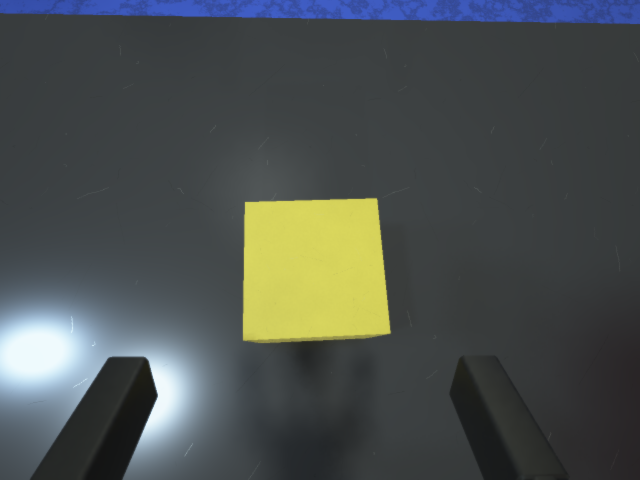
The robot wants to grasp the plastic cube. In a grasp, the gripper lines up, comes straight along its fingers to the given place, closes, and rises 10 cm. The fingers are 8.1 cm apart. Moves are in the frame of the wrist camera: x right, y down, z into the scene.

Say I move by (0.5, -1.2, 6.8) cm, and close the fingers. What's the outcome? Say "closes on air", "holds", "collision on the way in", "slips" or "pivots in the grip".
holds

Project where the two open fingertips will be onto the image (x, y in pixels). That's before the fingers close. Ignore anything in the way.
(233, 294) and (409, 295)

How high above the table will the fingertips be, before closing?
3.9 cm

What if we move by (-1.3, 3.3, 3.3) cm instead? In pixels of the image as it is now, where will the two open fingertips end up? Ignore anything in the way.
(160, 433) and (384, 430)

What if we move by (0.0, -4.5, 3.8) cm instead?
(201, 216) and (416, 218)

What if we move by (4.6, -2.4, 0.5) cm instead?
(325, 284) and (606, 285)

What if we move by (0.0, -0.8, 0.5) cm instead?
(163, 341) and (446, 340)
